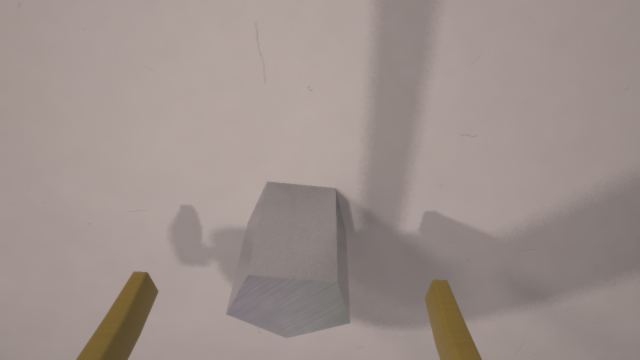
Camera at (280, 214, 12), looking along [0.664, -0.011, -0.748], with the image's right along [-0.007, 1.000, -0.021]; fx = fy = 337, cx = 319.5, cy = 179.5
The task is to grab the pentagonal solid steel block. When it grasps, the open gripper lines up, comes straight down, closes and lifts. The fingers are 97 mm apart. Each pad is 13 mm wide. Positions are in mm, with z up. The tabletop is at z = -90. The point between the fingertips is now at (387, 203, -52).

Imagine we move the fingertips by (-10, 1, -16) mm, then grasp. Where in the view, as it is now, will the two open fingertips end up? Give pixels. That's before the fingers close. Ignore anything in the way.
(164, 229) and (427, 236)

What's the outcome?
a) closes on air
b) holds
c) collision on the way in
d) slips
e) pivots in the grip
b

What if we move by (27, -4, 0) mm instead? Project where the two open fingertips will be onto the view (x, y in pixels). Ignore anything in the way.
(164, 318) and (403, 324)

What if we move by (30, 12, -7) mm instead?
(210, 307) and (437, 314)

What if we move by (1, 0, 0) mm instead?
(154, 284) and (426, 292)

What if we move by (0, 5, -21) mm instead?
(185, 236) and (428, 243)
